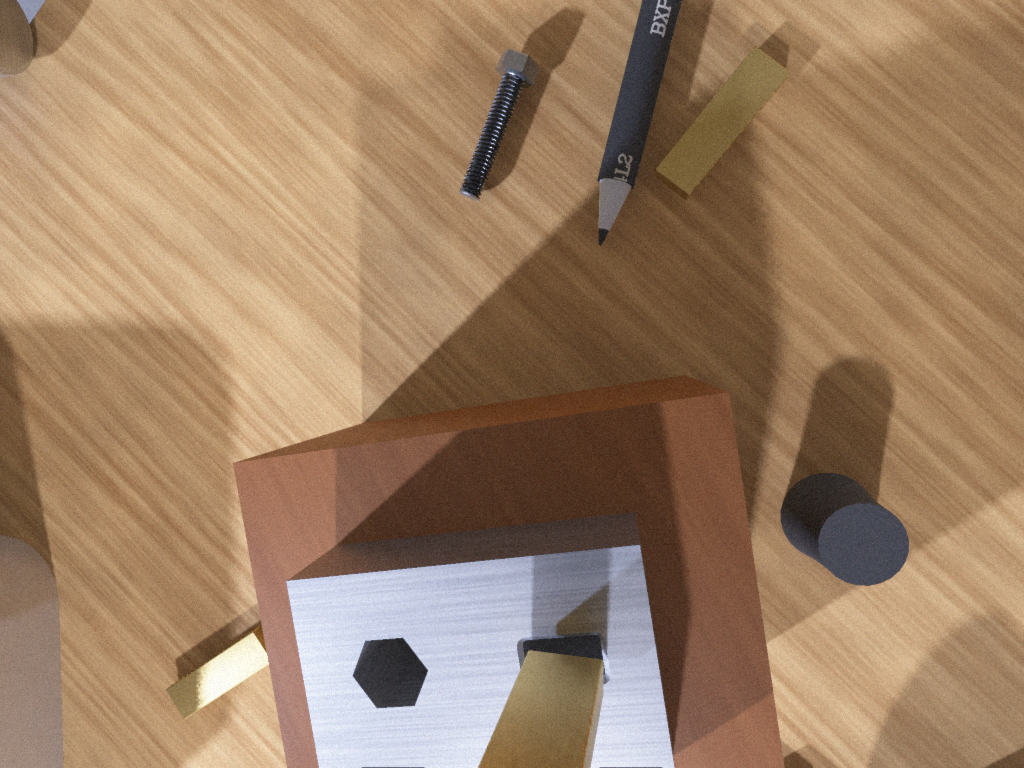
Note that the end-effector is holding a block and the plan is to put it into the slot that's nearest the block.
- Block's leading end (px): [565, 672]
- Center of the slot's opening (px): [563, 660]
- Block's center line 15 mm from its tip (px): [549, 724]
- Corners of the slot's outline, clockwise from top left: [521, 643], [599, 637], [605, 679], [527, 684]
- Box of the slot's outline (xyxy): [521, 637, 605, 684]
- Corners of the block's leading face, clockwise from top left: [528, 649], [603, 658], [603, 696], [528, 685]
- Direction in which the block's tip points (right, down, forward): [0.25, -0.09, 0.96]
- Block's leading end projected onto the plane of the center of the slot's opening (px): [566, 663]
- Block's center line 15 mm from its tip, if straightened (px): [558, 723]
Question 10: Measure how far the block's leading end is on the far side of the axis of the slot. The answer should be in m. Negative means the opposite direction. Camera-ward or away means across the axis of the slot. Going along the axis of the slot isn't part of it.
0.0003
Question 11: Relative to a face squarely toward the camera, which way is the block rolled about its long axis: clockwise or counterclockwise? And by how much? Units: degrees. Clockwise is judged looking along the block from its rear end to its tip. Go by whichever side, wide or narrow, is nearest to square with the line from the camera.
15.6° counterclockwise
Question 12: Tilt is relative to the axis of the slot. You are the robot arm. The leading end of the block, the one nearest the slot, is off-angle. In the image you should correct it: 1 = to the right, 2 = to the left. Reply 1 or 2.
2
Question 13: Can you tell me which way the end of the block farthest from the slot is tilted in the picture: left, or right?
Left
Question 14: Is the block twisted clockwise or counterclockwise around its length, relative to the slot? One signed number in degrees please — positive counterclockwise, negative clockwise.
-8.9
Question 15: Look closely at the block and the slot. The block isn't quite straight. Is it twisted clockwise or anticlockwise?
clockwise
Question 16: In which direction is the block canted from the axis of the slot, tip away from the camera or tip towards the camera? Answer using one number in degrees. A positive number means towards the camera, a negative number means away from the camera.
2.1
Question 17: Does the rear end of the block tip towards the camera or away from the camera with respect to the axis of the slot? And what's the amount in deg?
2.1° away
